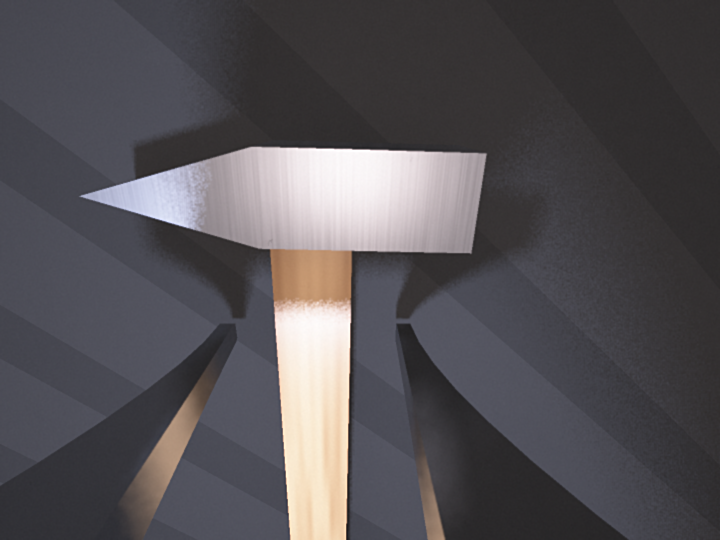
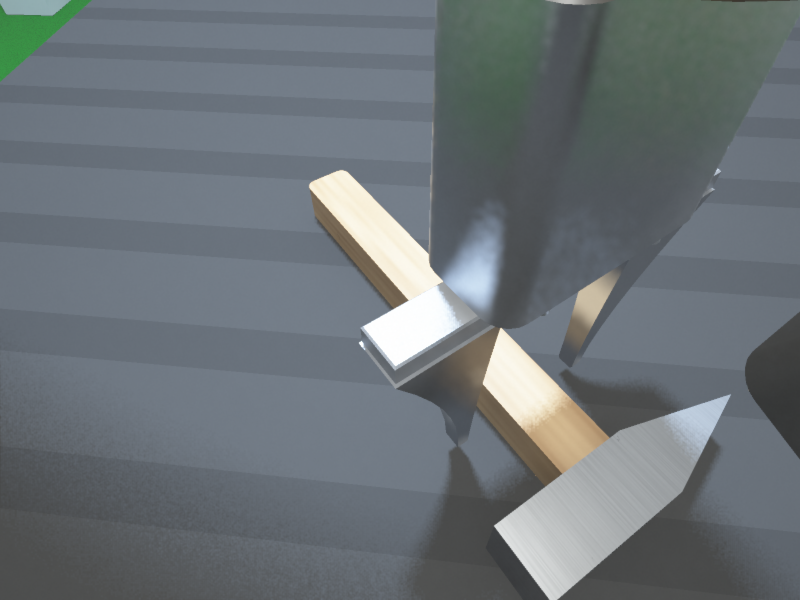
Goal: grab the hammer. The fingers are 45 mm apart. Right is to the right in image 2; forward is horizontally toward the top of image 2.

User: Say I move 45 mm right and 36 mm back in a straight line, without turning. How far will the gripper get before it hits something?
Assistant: About 28 mm
